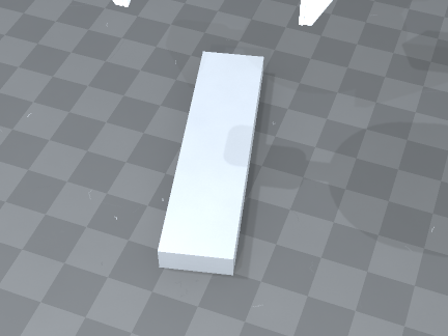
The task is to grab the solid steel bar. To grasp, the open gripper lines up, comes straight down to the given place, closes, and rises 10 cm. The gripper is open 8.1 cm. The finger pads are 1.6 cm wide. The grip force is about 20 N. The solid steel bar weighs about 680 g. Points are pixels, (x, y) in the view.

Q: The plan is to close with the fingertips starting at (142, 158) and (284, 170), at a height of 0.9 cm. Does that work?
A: Yes
